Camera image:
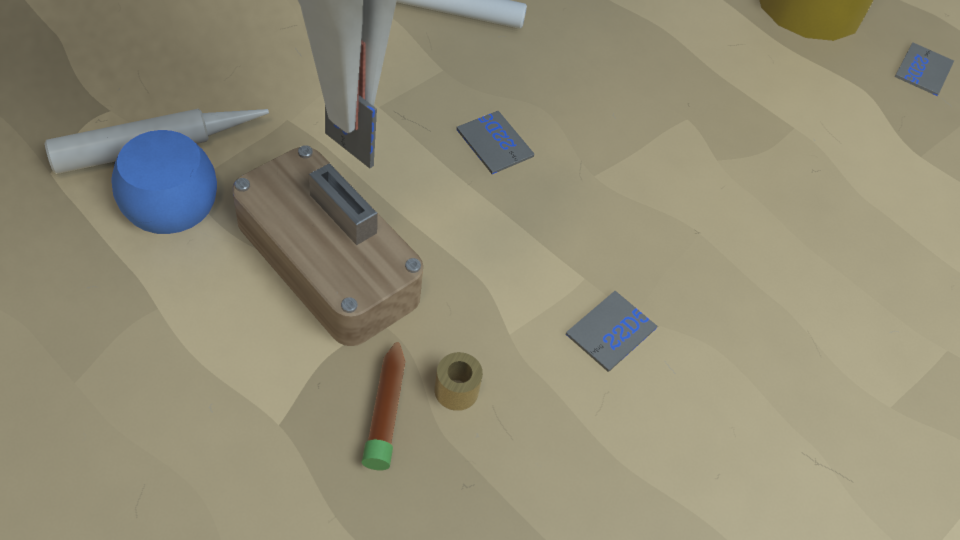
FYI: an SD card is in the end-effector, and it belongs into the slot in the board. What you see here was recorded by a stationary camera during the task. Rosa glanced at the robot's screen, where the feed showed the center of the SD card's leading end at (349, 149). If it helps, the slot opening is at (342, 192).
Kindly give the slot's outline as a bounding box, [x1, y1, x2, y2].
[320, 171, 365, 214]
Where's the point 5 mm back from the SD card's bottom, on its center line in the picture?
(349, 141)
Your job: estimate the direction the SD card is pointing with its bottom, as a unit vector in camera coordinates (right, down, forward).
[-0.13, 0.55, 0.83]
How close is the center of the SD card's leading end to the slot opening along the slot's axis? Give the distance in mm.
22.2 mm
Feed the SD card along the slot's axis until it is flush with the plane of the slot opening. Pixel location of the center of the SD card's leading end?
(349, 187)
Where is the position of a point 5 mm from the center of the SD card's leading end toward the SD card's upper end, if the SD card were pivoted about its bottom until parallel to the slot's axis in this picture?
(349, 140)
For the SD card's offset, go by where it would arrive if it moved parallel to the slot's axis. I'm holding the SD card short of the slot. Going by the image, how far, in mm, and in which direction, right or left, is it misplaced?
2.7 mm, right
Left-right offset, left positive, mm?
-2.7 mm
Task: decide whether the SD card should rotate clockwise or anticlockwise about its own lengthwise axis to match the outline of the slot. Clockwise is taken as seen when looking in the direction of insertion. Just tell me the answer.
clockwise
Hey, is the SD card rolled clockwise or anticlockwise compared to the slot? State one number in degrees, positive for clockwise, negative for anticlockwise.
-9
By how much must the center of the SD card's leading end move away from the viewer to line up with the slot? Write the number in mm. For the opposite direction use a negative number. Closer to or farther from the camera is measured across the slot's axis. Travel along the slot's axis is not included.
-2.8
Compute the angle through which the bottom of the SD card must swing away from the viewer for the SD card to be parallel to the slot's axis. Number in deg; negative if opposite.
-2
